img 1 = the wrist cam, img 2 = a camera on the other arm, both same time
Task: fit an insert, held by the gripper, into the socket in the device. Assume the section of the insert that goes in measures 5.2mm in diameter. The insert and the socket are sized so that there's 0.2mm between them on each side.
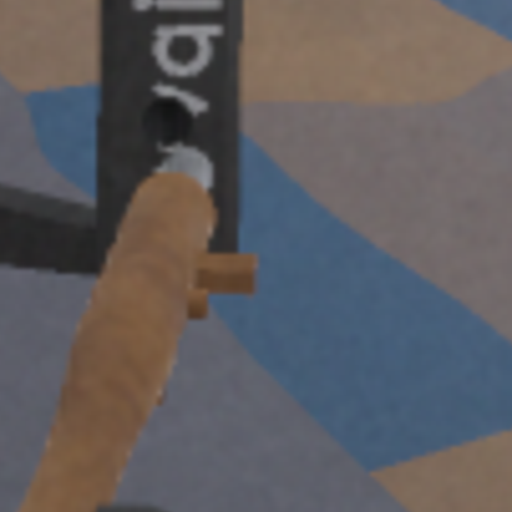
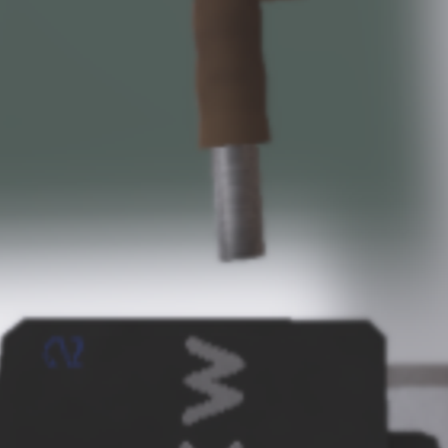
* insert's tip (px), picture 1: (187, 172)
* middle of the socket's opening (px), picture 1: (167, 121)
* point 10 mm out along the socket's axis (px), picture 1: (166, 164)
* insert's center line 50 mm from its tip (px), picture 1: (99, 417)
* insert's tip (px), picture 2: (241, 258)
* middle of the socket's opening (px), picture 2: (209, 317)
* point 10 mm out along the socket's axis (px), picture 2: (214, 213)
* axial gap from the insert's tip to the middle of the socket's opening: 6 mm
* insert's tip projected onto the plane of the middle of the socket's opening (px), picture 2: (239, 318)
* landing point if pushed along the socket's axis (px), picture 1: (187, 148)

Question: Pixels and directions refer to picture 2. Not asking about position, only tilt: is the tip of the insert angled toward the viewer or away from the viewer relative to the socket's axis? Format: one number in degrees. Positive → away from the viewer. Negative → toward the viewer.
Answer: 7

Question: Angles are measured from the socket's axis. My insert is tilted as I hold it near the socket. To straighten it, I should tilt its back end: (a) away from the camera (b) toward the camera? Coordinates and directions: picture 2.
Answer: a

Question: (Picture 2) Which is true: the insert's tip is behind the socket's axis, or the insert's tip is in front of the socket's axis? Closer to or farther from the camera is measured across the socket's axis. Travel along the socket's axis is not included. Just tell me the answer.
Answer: behind

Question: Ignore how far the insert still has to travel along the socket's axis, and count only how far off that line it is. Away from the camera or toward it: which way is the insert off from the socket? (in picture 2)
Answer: away

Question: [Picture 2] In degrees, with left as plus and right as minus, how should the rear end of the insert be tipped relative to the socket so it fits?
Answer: -6°

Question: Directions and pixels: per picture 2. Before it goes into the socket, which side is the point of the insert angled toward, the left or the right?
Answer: It's angled toward the right.

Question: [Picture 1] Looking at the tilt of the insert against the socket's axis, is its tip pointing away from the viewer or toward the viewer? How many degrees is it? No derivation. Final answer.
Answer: away, 6 deg
